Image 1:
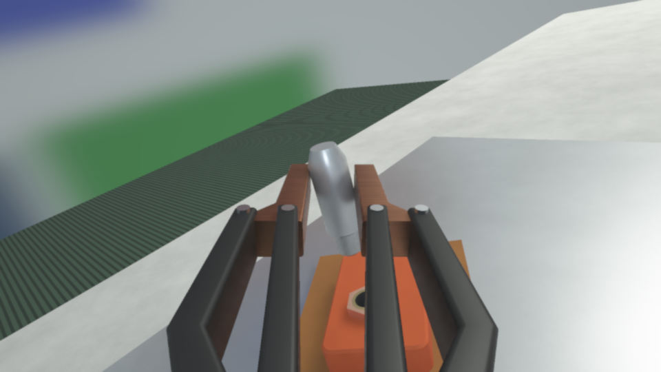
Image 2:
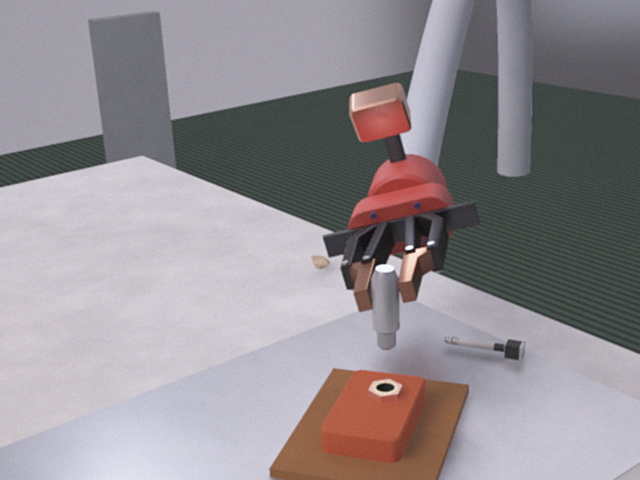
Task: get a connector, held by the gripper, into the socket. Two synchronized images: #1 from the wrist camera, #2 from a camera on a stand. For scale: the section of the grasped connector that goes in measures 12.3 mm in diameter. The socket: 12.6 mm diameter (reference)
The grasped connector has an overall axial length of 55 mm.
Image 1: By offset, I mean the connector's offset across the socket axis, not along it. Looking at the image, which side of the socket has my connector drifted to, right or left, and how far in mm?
Left, 1.4 mm
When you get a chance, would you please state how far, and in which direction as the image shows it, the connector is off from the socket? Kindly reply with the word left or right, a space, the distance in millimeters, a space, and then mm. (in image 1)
left 1.4 mm
